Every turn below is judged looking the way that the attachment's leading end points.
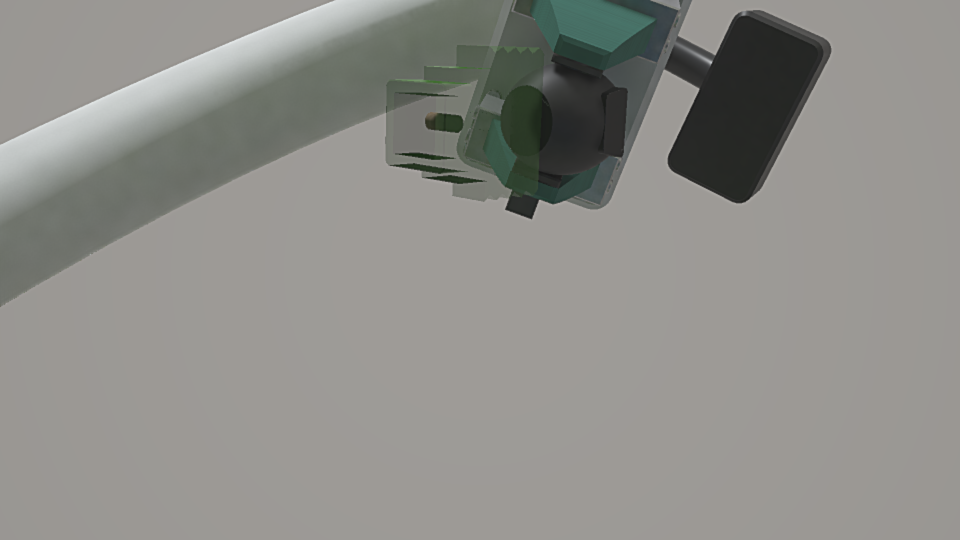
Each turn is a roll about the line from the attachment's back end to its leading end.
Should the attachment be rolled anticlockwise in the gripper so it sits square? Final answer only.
yes
